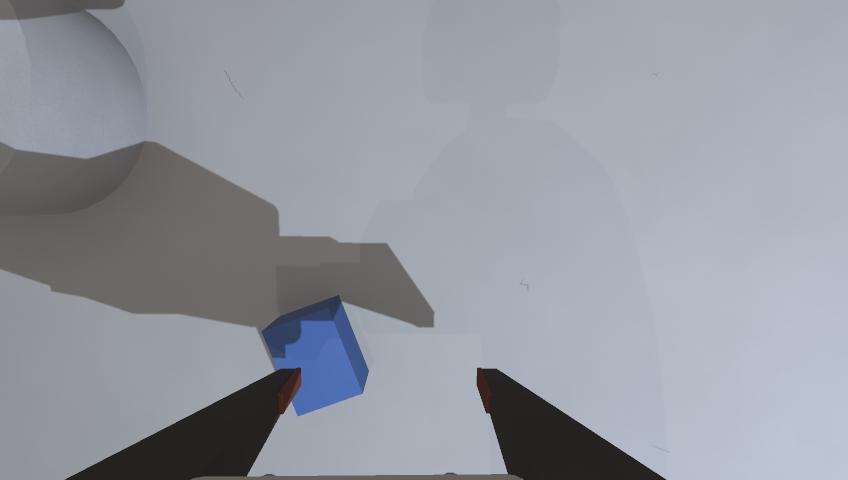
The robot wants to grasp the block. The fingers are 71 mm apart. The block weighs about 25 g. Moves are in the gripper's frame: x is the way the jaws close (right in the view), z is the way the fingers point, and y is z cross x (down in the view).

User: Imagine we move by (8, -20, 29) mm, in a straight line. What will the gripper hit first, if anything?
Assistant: The block

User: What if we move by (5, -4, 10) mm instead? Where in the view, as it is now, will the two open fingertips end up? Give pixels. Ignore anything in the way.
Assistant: (320, 356) and (483, 356)

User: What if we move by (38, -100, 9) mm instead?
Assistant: (398, 128) and (572, 131)
